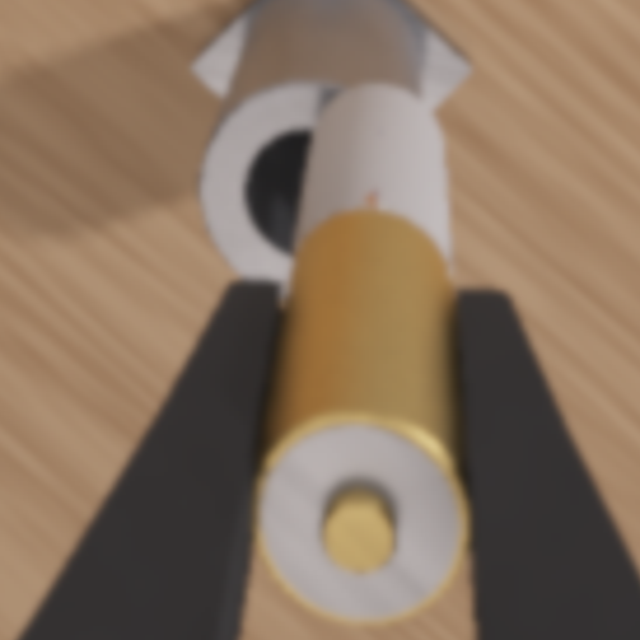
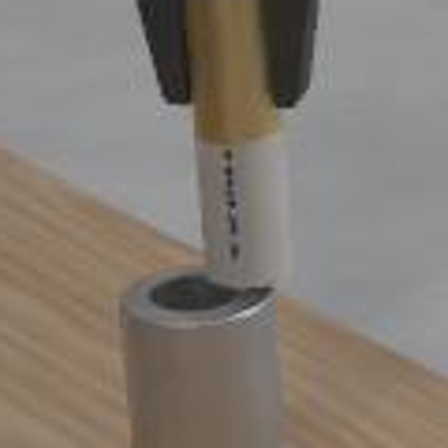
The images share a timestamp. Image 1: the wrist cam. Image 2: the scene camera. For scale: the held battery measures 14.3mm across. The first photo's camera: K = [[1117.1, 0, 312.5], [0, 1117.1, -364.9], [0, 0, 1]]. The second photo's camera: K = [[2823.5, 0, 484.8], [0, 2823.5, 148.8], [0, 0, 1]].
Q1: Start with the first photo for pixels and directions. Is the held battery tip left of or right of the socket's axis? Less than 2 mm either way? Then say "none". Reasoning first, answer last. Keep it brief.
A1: Leading end at (377, 146), socket at (311, 194)
Gap along the axis ≈ 1.1 mm
Pushed straight in, it lands at (377, 141)
Its miss has a component of 60.9 px right
Scale that way ≈ 9.06 px/mm
Offset = 60.9 / 9.06 = 6.7 mm
=> Right
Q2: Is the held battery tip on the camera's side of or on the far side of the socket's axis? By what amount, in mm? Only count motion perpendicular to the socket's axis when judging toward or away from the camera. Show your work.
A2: The first photo: leading end at (377, 146), socket at (311, 194)
The second photo: leading end at (249, 273), socket at (195, 292)
Let g be the gap along the axis, d the offset away from the first photo's camera, and s the offset to the right in the first photo
s ≈ 6.7 mm
In the first photo it looks -5.8 mm out along the axis: 0.49 g + 0.87 d - 0.04 s = -5.8
In the second photo it looks 2.4 mm out along the axis: 0.92 g - 0.35 d - 0.17 s = 2.4
Solving: g = 1.2 mm, d = -7.0 mm
=> Camera's side, 7.0 mm
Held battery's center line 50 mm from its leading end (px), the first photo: (359, 522)
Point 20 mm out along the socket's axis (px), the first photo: (293, 310)
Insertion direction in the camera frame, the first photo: [0.08, -0.04, 1.00]
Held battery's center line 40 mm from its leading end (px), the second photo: (231, 42)
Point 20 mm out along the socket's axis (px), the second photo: (185, 178)
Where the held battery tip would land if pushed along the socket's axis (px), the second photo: (249, 279)
